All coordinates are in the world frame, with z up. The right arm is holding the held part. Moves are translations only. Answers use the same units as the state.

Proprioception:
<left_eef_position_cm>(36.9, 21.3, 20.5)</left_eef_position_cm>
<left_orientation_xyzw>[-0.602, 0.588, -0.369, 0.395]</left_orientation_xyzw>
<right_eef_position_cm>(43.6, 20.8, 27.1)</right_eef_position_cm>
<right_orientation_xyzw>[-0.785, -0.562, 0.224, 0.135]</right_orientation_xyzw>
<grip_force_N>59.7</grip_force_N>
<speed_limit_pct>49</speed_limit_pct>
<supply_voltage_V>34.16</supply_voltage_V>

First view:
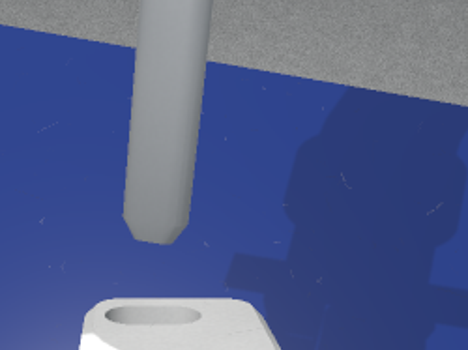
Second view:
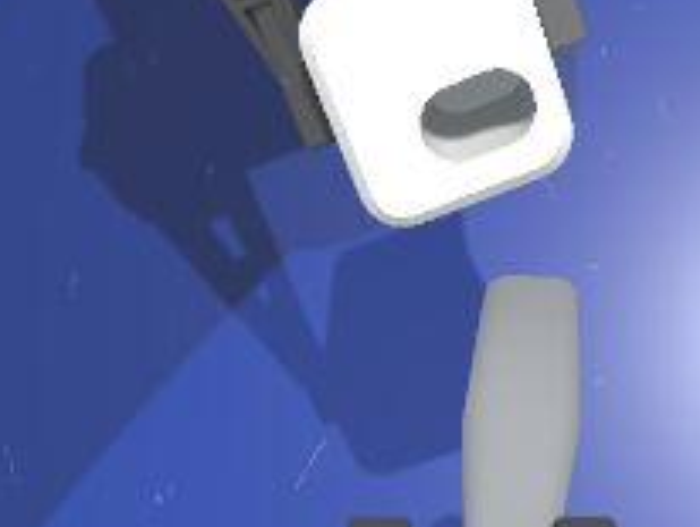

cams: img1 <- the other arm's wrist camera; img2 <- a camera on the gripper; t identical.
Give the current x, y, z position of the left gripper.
(36.9, 21.3, 20.5)
